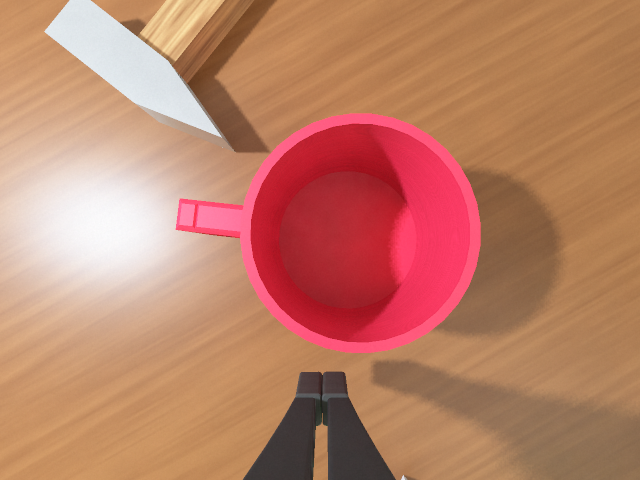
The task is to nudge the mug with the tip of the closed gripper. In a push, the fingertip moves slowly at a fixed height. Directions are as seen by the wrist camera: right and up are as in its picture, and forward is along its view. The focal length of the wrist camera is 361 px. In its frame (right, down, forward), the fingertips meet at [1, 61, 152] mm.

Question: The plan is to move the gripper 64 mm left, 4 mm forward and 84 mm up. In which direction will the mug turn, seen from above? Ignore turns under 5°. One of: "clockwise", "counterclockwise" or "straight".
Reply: clockwise
